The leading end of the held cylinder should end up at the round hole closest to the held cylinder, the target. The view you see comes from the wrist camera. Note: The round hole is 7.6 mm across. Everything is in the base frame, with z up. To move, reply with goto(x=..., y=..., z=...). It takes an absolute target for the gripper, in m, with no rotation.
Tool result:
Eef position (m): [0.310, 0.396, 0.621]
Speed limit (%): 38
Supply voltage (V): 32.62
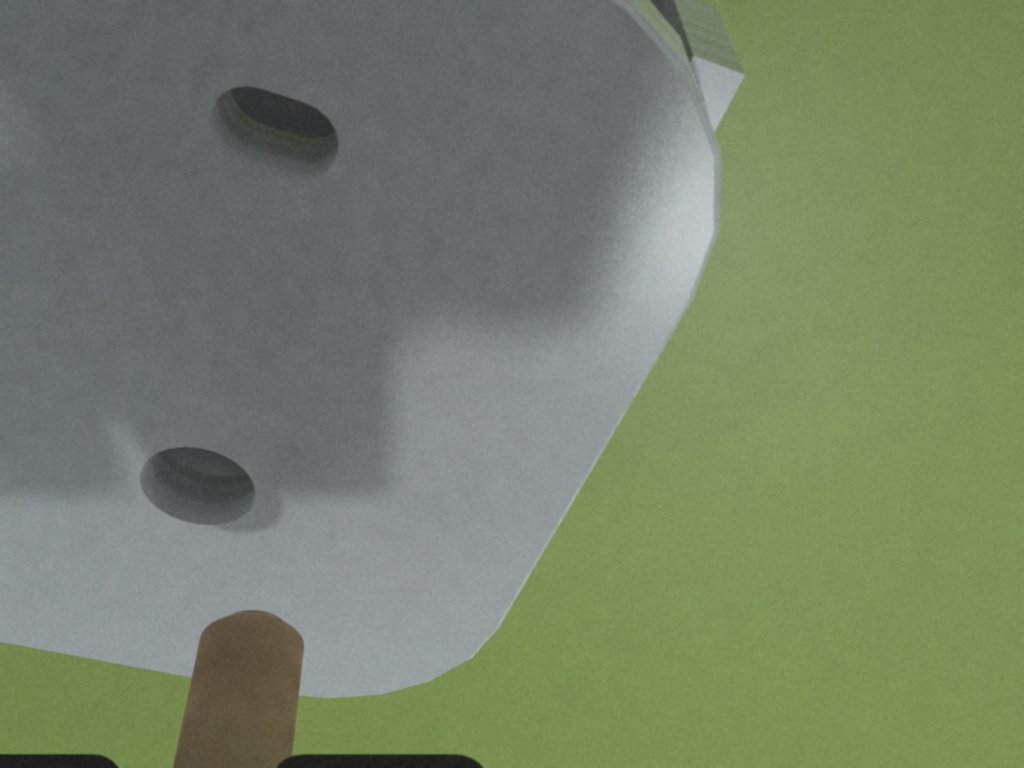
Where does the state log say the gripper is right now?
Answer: [0.310, 0.396, 0.621]

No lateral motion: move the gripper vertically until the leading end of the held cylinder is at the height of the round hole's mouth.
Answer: goto(x=0.310, y=0.396, z=0.614)

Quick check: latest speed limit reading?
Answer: 38%
